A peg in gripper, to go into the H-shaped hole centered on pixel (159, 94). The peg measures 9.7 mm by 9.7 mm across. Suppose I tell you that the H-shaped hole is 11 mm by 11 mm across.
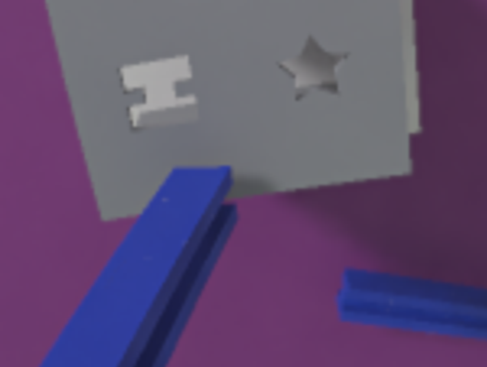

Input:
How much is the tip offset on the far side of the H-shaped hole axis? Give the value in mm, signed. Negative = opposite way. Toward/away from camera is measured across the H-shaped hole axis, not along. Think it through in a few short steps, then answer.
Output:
Tip at (206, 193), H-shaped hole at (159, 94)
Gap along the axis ≈ 2.5 mm
Pushed straight in, it lands at (207, 186)
Its miss has a component of 84.9 px away from the camera
Scale that way ≈ 5.69 px/mm
Offset = 84.9 / 5.69 = 14.9 mm
=> 14.9
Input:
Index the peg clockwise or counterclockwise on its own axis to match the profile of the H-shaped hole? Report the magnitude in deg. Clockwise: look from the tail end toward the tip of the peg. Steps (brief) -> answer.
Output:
Across its tip, its midline runs from (178, 193) to (234, 193)
Matched to the H-shaped hole, that would run from (179, 194) to (234, 192)
So it's rolled about 2° clockwise
=> Counterclockwise, 2 deg
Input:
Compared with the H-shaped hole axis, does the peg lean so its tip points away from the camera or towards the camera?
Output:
Towards
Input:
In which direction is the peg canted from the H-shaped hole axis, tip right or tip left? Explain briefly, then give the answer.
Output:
Tip at (206, 193)
30 mm back along its center line: (145, 297)
If it were straight, that would be at (200, 294)
The difference has a component of 53.7 px left
At about 7.48 px/mm, that's 53.7 / 7.48 = 7.2 mm
Its tail end leans asin(7.2 / 30) = 14° that way, so its tip points right
=> Right
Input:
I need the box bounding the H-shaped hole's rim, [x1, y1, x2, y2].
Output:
[120, 56, 197, 130]
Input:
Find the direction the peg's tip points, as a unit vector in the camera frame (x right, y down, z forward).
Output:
[0.12, -0.62, 0.77]
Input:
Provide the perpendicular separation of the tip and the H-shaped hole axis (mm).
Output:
18.0 mm
